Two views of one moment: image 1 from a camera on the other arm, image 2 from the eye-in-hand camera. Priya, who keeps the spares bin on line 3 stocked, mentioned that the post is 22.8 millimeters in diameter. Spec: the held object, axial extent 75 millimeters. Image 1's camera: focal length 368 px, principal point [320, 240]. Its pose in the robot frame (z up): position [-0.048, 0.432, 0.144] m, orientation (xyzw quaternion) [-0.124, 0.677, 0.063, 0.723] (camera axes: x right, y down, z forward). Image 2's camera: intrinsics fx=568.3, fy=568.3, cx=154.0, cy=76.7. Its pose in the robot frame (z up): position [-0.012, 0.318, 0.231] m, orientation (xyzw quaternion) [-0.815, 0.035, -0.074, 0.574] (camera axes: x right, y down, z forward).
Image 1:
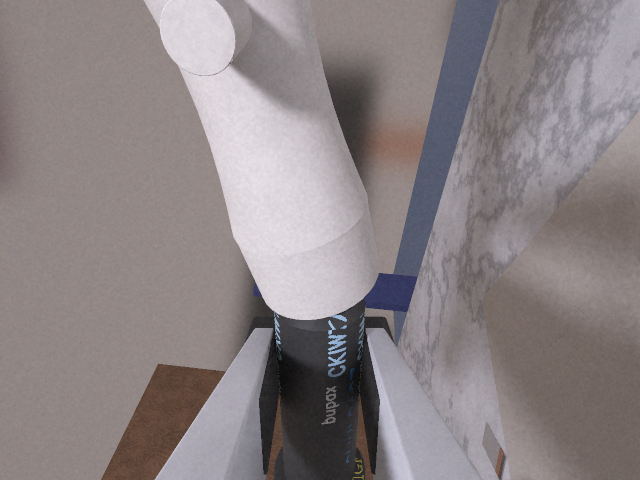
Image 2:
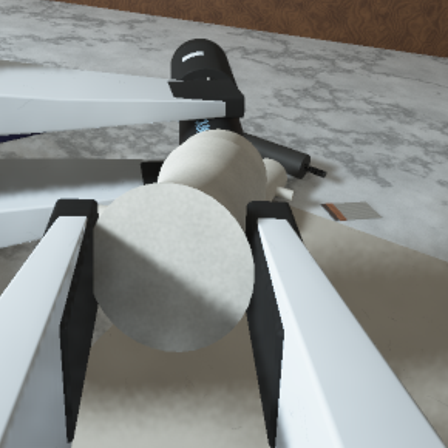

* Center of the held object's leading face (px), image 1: [319, 273]
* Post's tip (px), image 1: [319, 294]
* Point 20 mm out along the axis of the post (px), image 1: [319, 219]
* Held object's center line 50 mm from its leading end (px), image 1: [247, 47]
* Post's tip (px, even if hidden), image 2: [216, 168]
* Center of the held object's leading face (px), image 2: [218, 176]
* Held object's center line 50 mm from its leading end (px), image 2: [191, 224]
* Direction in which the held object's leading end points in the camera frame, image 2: [0.22, -0.03, 0.97]
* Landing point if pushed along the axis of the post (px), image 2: [216, 168]
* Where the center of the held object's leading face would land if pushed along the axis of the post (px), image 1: [319, 294]

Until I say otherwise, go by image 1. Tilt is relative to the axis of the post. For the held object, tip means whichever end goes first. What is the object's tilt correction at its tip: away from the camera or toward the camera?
The tip needs 11° toward the camera.

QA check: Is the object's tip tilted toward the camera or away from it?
The tip is tilted 11° away from the camera.

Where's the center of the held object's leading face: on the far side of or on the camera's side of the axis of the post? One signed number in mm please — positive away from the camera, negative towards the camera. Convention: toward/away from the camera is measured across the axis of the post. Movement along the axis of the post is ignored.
0.0

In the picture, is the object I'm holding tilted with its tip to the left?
No

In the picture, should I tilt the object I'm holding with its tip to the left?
Yes

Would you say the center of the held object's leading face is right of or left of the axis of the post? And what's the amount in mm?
Left, 0.1 mm
